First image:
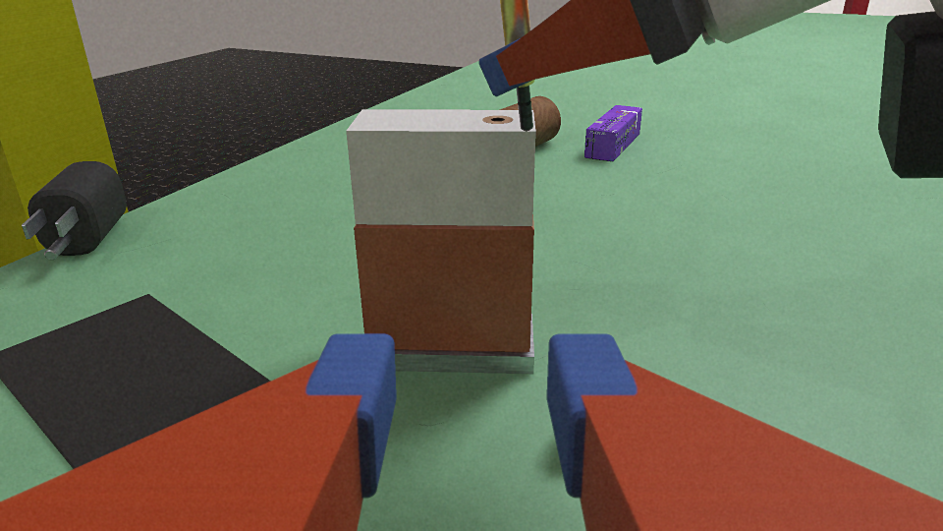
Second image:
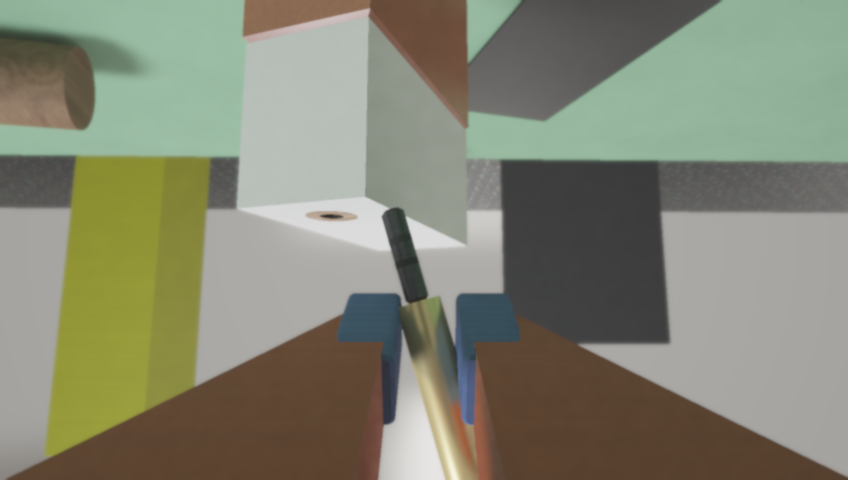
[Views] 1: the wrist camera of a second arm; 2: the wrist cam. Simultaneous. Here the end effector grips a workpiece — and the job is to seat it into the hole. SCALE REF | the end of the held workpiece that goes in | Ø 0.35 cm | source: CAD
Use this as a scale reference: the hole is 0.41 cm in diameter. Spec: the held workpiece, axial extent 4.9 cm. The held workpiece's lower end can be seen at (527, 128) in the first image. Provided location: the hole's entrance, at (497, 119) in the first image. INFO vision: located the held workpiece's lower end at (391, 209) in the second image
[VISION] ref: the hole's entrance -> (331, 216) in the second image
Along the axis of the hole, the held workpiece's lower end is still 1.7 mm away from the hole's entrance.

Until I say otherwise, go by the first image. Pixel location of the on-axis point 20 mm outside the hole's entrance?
(498, 48)
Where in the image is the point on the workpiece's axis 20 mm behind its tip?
(519, 58)
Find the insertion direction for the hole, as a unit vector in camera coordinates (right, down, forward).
[0.01, 0.89, 0.46]
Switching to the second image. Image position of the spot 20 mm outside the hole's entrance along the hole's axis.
(328, 335)
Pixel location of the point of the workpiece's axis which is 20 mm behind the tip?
(430, 342)
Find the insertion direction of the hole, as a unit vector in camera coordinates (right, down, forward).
[0.00, -0.99, 0.16]
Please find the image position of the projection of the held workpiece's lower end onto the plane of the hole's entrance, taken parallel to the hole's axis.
(391, 198)
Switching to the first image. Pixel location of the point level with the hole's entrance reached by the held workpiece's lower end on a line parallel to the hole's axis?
(526, 134)
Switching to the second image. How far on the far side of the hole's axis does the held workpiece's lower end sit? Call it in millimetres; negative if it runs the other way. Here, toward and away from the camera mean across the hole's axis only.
-14.1
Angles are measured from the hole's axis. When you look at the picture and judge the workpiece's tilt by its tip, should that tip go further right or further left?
The tip should go further right.
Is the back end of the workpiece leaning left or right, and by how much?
Right, 16°
